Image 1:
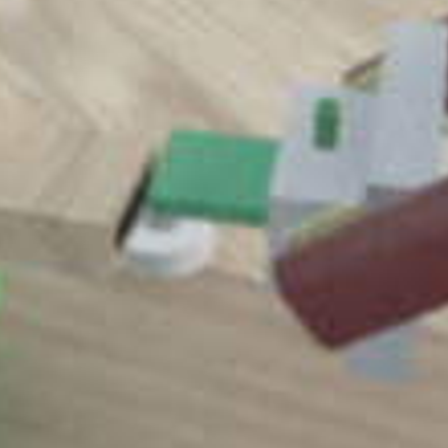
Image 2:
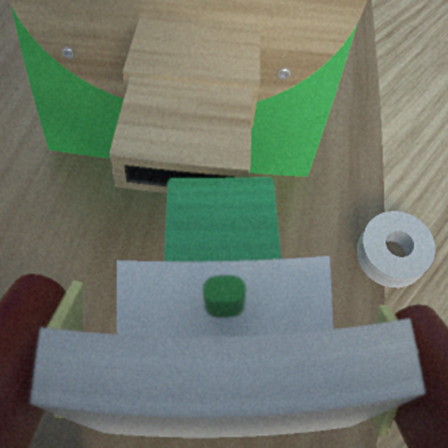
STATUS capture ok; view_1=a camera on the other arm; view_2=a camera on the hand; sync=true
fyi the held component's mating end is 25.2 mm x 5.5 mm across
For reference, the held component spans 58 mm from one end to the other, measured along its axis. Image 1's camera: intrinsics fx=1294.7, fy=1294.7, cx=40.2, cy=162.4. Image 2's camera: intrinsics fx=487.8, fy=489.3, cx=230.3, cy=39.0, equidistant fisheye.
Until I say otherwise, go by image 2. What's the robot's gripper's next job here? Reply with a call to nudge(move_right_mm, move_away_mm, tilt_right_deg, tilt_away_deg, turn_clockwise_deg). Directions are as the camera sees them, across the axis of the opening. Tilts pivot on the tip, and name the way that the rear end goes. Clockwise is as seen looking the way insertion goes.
nudge(-10.4, 3.9, -5, 0, 4)

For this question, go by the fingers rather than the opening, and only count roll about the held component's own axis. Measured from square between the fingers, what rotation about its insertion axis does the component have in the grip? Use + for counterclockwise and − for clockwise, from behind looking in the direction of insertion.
6°

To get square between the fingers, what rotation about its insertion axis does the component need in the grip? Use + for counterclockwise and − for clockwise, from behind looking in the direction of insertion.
-6°
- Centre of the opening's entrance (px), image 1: [134, 207]
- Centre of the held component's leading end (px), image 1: [159, 169]
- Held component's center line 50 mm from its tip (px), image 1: [390, 196]
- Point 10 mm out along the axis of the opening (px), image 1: [178, 214]
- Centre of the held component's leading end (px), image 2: [220, 184]
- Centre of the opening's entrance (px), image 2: [178, 179]
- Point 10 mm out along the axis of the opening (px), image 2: [174, 213]
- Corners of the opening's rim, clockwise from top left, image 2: [126, 166], [232, 177], [229, 191], [128, 181]
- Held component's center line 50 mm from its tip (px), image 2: [226, 390]
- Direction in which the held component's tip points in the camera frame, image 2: [-0.03, -0.64, 0.77]
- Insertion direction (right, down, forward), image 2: [0.04, -0.63, 0.78]
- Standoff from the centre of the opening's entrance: 3 mm
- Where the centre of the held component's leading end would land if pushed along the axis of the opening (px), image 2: [221, 175]
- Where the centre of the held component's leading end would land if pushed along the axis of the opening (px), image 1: [148, 168]

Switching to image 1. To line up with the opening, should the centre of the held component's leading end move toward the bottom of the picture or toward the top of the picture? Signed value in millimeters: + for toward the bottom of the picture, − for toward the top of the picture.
9

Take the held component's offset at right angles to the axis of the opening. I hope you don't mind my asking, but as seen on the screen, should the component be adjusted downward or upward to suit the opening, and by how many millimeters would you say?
Downward, 9 mm

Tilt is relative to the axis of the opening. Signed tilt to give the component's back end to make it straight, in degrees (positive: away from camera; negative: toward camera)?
-4°

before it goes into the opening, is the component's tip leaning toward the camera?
yes
